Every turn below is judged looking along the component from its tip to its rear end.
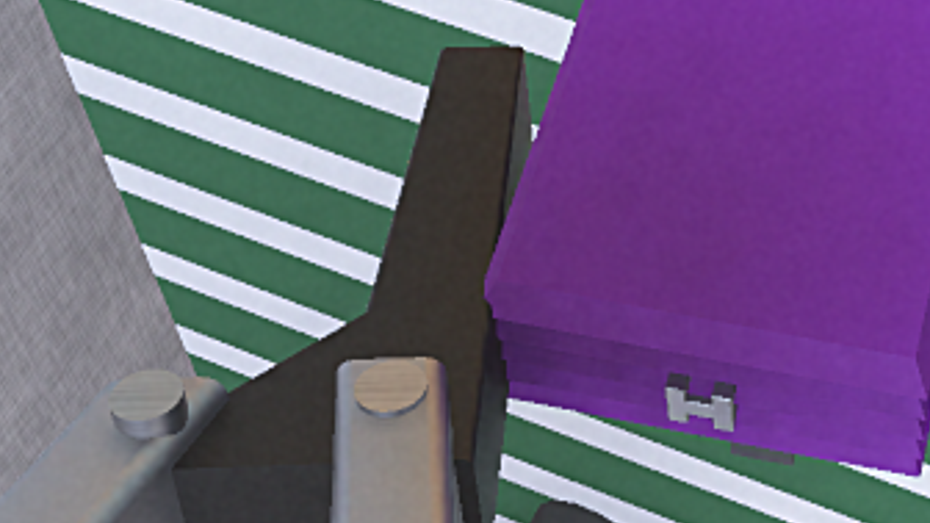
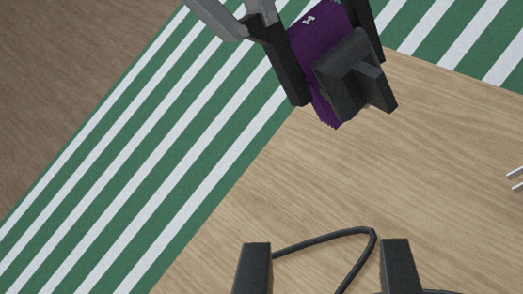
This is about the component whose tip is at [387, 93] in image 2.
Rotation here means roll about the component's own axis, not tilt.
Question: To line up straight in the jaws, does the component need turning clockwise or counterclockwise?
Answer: clockwise
